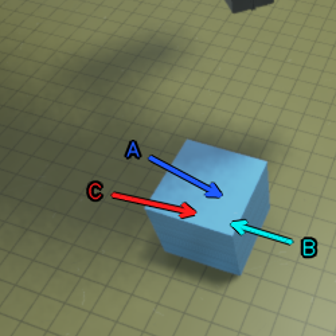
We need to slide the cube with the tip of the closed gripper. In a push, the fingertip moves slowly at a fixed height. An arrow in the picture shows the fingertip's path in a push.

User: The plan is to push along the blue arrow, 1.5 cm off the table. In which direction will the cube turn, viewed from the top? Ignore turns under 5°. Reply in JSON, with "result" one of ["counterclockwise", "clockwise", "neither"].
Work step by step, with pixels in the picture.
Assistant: The push goes from [150, 158] to [219, 194].
In the picture, it goes mostly right.
The center of mass is at [214, 208]. Projected to the push's height, it's at [216, 216].
The push's line passes above the center of mass.
Pushing right, above the center of mass, turns it clockwise.
Answer: {"result": "clockwise"}
